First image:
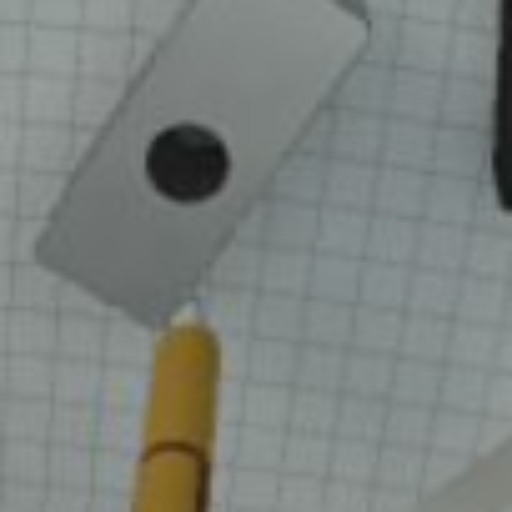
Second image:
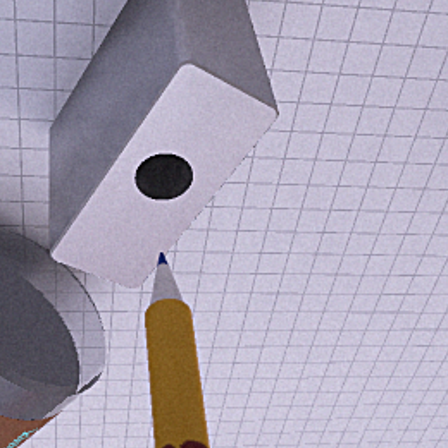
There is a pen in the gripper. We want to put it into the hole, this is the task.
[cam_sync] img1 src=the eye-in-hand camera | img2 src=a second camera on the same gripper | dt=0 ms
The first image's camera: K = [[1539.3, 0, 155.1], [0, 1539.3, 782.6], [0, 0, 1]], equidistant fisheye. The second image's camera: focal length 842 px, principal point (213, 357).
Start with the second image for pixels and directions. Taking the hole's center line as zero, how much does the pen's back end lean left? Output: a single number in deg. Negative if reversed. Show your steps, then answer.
Leading end at (161, 254)
30 mm back along its center line: (174, 377)
If it were straight, that would be at (178, 387)
The difference has a component of 2.3 px left
At about 6.53 px/mm, that's 2.3 / 6.53 = 0.4 mm
Its back end leans asin(0.4 / 30) = 1° that way, so its leading end points right
Final answer: 1
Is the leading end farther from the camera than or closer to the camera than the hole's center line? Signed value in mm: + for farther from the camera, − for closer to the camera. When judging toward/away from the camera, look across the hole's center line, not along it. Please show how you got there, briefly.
The second image: leading end at (161, 254), hole at (164, 177)
The first image: leading end at (195, 297), hole at (187, 163)
Let g be the gap along the axis, d the offset away from the second image's camera, and s the offset to the right in the second image
s ≈ -2.5 mm
In the second image it looks 13.1 mm out along the axis: 0.62 g + 0.78 d + 0.01 s = 13.1
In the first image it looks 16.5 mm out along the axis: 0.25 g - 0.9 d + 0.35 s = 16.5
Solving: g = 33.7 mm, d = -9.9 mm
Final answer: -9.9
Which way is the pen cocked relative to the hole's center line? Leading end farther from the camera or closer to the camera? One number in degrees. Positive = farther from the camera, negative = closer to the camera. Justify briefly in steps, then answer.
Leading end at (161, 254)
30 mm back along its center line: (174, 377)
If it were straight, that would be at (178, 387)
The difference has a component of 9.9 px closer to the camera
At about 3.98 px/mm, that's 9.9 / 3.98 = 2.5 mm
Its back end leans asin(2.5 / 30) = 5° that way, so its leading end points farther from the camera
Final answer: 5
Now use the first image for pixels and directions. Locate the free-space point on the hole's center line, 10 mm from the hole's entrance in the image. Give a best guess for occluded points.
(182, 180)
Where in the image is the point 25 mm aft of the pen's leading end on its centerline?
(184, 385)
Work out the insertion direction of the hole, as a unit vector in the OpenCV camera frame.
[0.09, -0.60, 0.79]
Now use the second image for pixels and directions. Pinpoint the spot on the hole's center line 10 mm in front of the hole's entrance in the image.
(168, 208)
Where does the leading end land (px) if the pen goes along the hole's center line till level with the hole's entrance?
(147, 140)
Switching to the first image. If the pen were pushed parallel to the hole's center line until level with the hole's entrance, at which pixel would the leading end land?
(210, 225)
